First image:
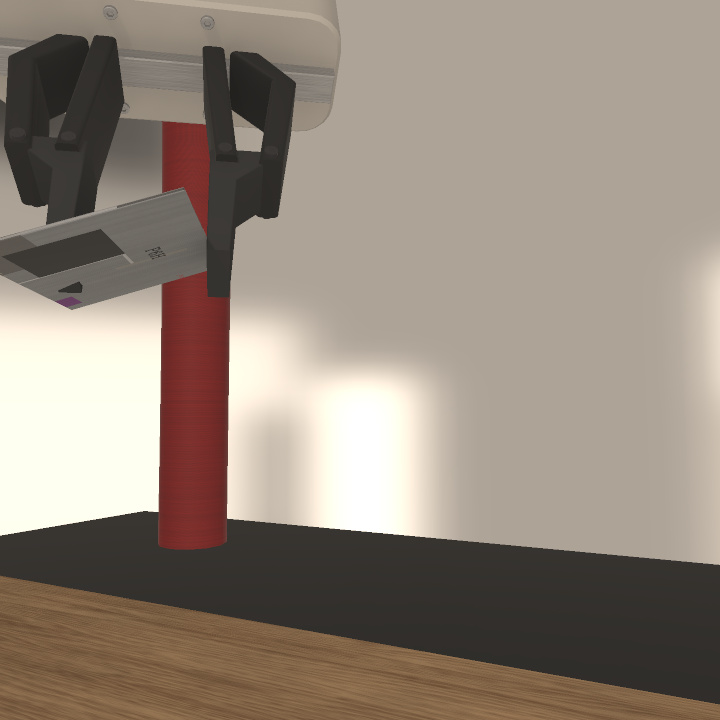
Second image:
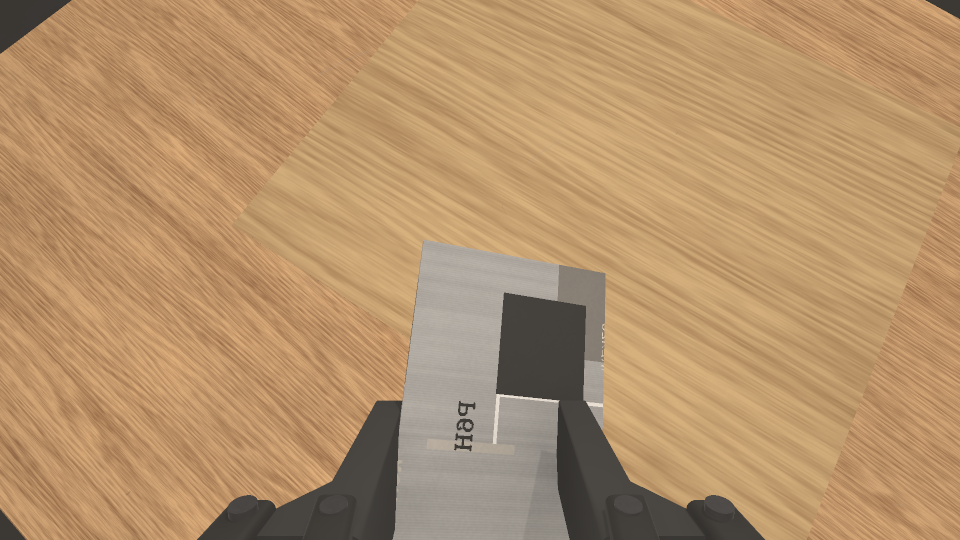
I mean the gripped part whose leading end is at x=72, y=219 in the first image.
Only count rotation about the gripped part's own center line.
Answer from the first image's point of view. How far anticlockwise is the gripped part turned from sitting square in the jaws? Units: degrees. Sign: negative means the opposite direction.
18
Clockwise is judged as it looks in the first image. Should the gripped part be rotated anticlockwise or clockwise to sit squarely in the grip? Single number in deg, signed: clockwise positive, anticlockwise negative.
18
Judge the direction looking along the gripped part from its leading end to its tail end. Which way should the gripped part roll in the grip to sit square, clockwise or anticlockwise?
clockwise
